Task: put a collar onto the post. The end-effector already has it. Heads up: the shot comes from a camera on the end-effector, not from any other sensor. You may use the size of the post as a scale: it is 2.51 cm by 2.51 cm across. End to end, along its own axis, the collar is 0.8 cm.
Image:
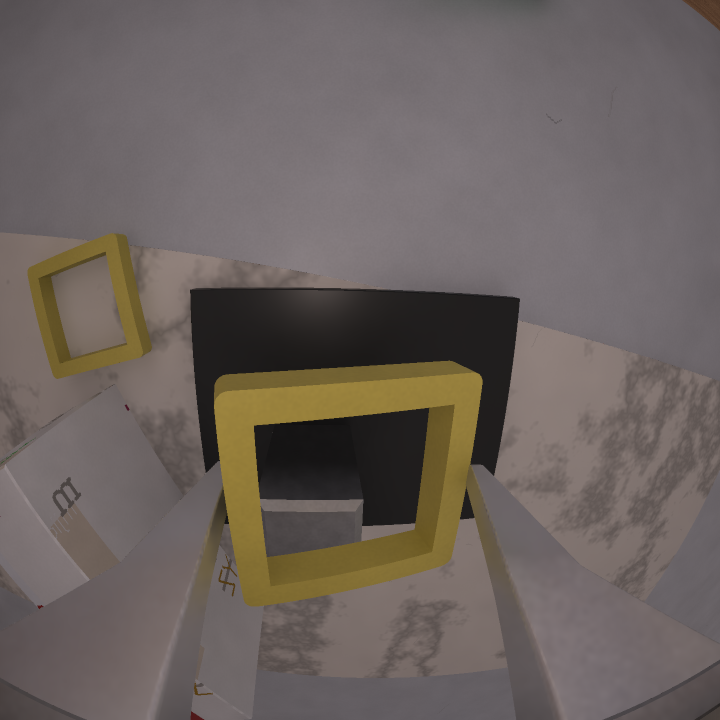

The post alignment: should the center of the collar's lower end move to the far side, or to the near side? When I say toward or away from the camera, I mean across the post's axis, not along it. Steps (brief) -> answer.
Leading end at (344, 479), post at (310, 545)
Gap along the axis ≈ 12.7 mm
Pushed straight on, it lands at (340, 448)
Its miss has a component of 96.7 px to the near side
Scale that way ≈ 3.55 px/mm
Offset = 96.7 / 3.55 = 27.2 mm
Final answer: Far side
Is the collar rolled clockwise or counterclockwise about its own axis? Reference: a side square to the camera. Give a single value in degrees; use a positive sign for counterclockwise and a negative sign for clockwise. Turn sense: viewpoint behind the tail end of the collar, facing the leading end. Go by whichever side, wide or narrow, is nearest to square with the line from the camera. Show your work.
Across its leading end, its midline runs from (226, 493) to (445, 461)
Square to the camera, that would run from (244, 534) to (441, 420)
So it's rolled about 27° clockwise
Final answer: -27
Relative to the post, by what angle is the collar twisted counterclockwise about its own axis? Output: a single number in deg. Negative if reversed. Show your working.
Across its leading end, its midline runs from (226, 493) to (445, 461)
Matched to the post, that would run from (226, 493) to (445, 461)
So it's rolled about 0°
Final answer: 0
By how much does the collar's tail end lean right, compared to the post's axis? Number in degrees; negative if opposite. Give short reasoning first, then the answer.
Leading end at (344, 479)
10 mm back along its center line: (363, 510)
If it were straight, that would be at (348, 511)
The difference has a component of 15.4 px right
At about 6.2 px/mm, that's 15.4 / 6.2 = 2.5 mm
Its tail end leans asin(2.5 / 10) = 14° that way, so its leading end points left
Final answer: +14
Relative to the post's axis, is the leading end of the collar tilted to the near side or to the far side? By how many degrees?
Near side, 1°
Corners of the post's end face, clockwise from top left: (264, 510), (355, 511), (352, 574), (271, 573)
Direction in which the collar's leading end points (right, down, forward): [-0.34, -0.25, 0.91]
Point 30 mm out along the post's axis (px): (310, 645)
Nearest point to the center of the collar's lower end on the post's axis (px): (310, 582)
